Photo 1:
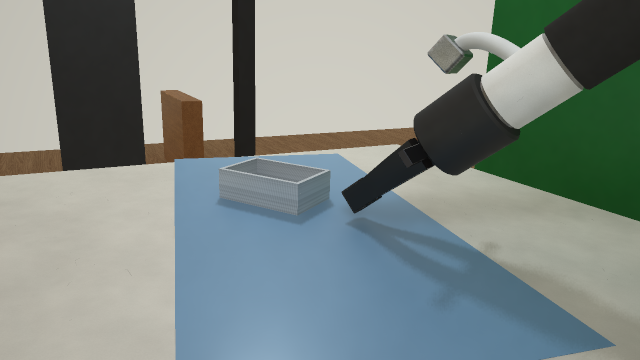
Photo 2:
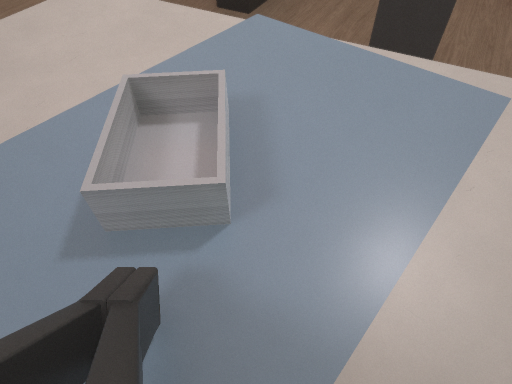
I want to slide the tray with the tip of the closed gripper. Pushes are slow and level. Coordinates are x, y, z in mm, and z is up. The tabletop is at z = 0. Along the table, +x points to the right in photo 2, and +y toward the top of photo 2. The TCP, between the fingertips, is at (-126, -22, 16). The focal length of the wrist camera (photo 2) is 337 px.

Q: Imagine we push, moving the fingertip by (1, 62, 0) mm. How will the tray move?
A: It slides along with almost no turn.

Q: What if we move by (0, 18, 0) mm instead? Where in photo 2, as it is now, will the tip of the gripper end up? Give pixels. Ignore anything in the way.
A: (147, 256)

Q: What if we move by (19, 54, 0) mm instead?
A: (201, 191)

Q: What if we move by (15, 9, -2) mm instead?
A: (179, 276)
